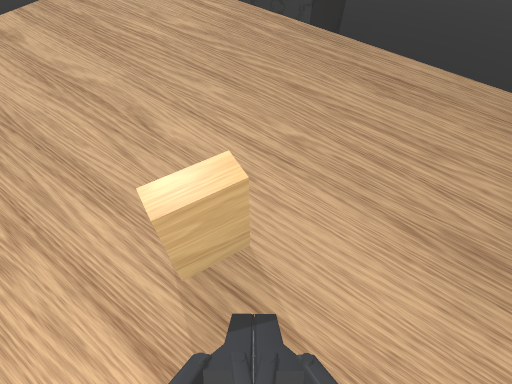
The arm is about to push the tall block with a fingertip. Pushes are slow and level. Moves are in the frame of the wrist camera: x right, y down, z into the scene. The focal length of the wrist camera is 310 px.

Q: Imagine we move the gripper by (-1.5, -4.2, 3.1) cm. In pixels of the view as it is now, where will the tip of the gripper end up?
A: (229, 236)

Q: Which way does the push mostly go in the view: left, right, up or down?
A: up

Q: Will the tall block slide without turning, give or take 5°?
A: No

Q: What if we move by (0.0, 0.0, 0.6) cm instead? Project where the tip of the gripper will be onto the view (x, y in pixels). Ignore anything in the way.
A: (254, 325)

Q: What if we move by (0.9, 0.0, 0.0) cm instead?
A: (271, 330)

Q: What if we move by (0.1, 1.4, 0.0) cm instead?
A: (256, 358)
